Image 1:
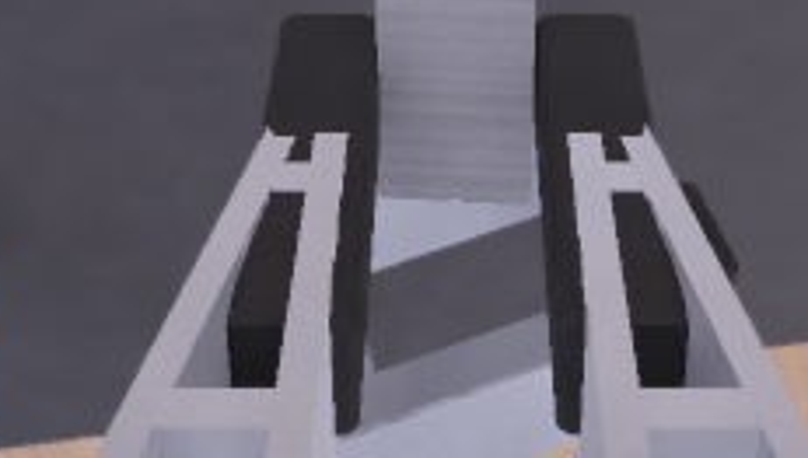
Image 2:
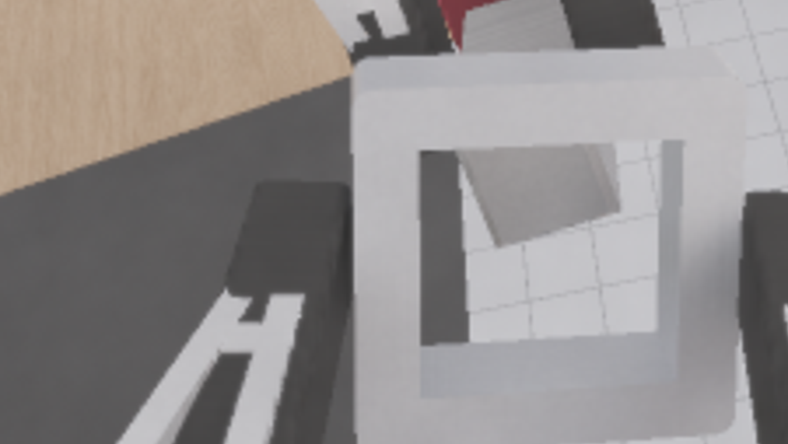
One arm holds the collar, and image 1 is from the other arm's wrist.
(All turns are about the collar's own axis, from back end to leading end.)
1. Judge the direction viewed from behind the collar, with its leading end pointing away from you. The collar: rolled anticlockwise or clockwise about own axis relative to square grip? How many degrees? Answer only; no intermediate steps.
0 degrees
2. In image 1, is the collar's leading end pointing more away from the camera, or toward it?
toward
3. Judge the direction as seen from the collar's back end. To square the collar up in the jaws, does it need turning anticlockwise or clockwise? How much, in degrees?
0 degrees
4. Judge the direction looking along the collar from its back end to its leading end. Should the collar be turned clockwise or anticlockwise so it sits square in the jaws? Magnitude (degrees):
0 degrees
